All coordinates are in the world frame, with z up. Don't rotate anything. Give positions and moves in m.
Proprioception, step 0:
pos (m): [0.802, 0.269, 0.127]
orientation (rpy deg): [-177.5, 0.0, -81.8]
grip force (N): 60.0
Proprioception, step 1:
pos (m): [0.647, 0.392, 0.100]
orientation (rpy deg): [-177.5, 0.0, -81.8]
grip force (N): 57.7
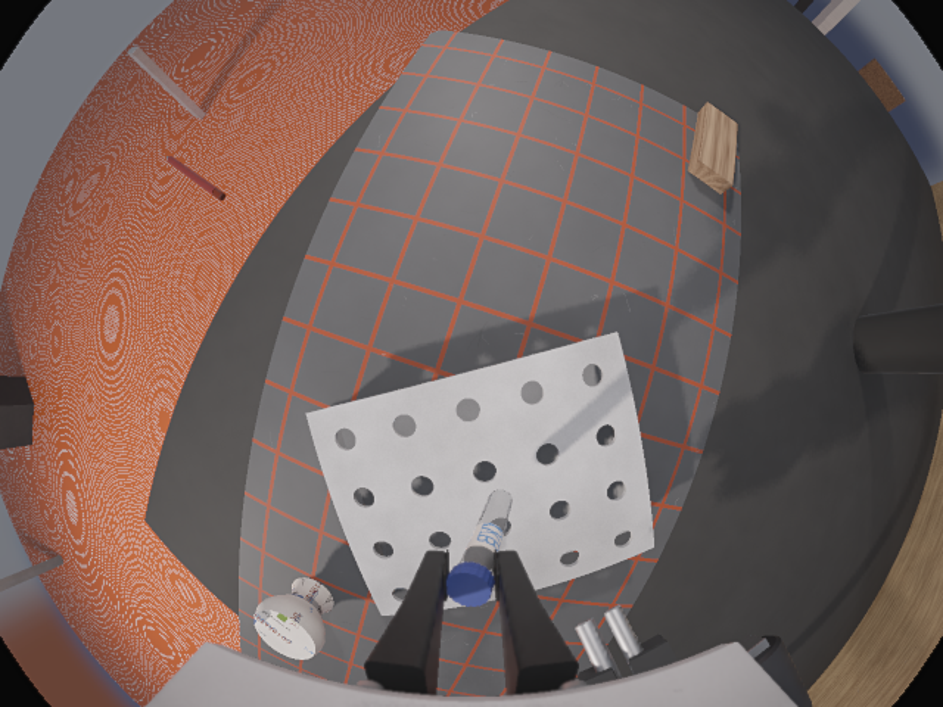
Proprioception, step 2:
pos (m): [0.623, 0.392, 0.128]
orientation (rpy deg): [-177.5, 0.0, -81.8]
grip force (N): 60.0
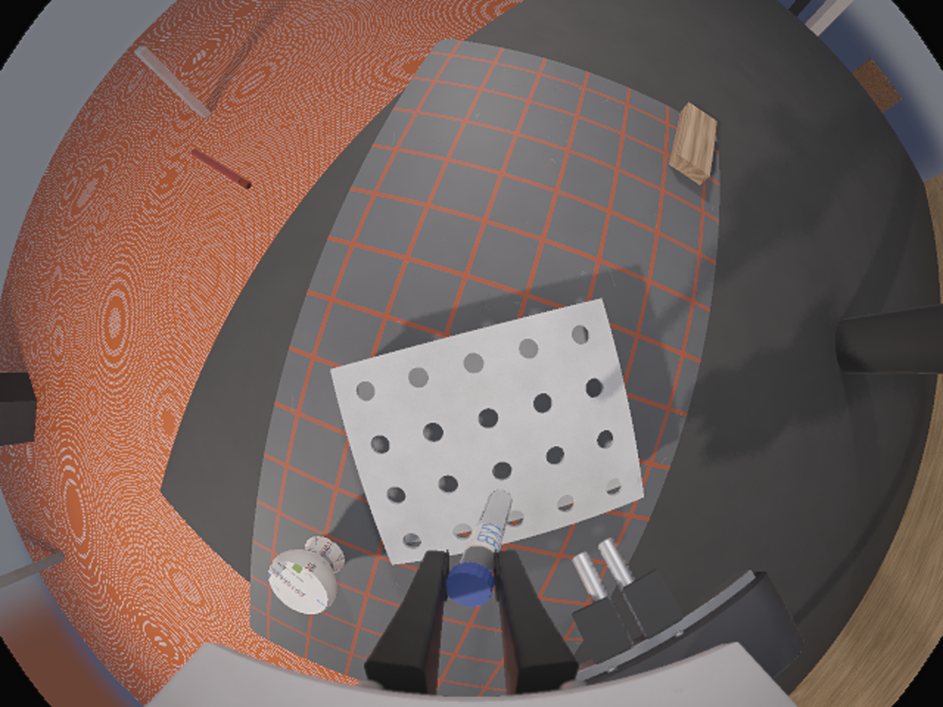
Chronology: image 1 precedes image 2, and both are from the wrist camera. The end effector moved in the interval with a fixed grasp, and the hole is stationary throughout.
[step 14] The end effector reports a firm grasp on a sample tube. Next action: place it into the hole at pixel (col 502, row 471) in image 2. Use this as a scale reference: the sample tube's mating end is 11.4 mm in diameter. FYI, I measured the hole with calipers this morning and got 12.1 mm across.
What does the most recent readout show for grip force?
60.0 N

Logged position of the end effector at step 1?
[0.647, 0.392, 0.100]

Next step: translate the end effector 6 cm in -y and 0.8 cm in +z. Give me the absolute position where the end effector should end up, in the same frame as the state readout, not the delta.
[0.623, 0.332, 0.136]
